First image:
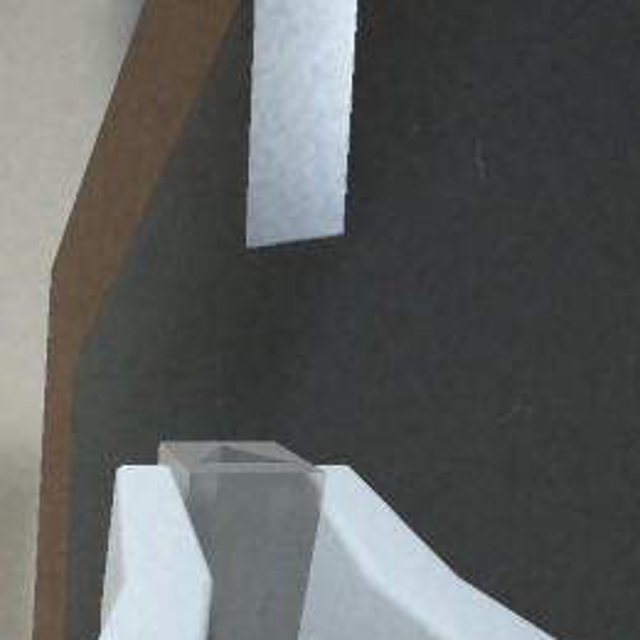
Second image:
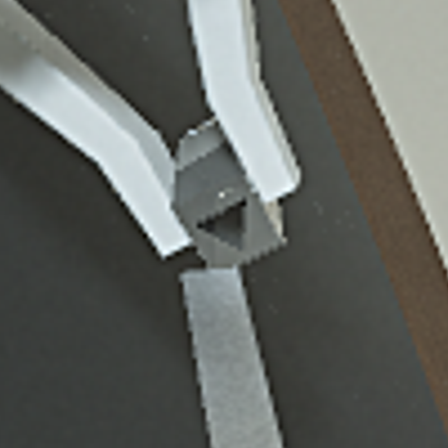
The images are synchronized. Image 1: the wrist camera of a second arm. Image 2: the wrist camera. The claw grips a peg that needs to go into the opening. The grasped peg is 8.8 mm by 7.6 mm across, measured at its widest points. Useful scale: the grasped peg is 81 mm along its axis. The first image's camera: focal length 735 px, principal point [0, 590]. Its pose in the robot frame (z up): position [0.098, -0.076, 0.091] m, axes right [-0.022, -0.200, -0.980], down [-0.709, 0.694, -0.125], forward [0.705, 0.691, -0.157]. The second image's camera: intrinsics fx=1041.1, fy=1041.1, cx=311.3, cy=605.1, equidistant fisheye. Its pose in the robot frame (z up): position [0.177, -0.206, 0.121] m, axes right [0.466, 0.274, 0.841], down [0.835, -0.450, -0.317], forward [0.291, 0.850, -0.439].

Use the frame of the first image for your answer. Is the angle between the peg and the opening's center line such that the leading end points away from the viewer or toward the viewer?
toward

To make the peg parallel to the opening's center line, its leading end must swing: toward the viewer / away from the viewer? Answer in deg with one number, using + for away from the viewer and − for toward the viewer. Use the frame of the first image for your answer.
12
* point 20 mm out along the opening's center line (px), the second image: [228, 271]
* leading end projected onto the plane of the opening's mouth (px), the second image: [210, 233]

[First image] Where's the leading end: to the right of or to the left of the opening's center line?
right

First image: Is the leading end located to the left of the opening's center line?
no
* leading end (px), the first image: [295, 247]

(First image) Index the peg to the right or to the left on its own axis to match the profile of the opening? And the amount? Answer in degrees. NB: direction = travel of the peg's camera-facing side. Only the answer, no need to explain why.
right, 28 degrees

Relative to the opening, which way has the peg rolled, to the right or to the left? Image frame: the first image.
left
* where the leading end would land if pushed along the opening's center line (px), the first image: [266, 456]
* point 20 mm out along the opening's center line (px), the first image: [261, 258]
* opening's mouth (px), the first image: [236, 456]
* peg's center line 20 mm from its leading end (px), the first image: [307, 23]
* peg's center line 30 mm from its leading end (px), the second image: [236, 408]
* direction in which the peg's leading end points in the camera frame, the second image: [-0.19, -0.79, 0.59]
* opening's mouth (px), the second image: [227, 225]

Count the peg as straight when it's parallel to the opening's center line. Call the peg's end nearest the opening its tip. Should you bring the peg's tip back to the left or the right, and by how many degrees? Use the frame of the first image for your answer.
The left, 5°
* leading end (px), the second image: [209, 282]
